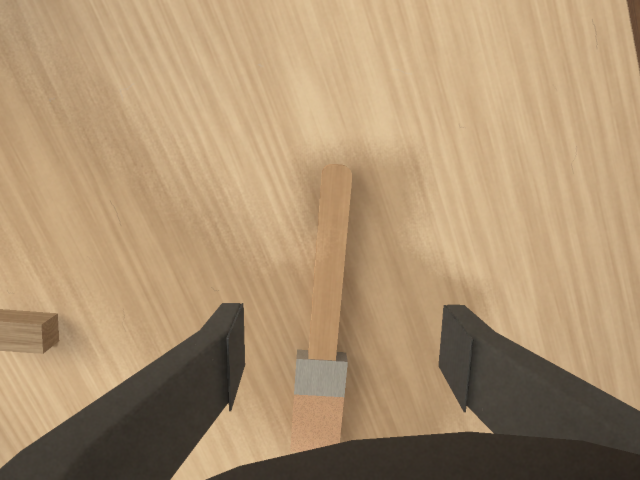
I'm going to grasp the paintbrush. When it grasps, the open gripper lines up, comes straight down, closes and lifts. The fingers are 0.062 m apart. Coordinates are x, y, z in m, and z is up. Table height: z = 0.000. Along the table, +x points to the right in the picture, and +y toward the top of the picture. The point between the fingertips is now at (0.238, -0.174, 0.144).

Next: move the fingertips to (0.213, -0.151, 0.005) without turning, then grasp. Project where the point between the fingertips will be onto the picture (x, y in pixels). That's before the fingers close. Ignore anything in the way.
(287, 201)

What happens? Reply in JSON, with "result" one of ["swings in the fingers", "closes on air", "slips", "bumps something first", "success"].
{"result": "bumps something first"}

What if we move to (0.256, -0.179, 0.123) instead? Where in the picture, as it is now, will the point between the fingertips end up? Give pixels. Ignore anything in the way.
(389, 321)

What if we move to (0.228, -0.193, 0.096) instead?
(312, 326)
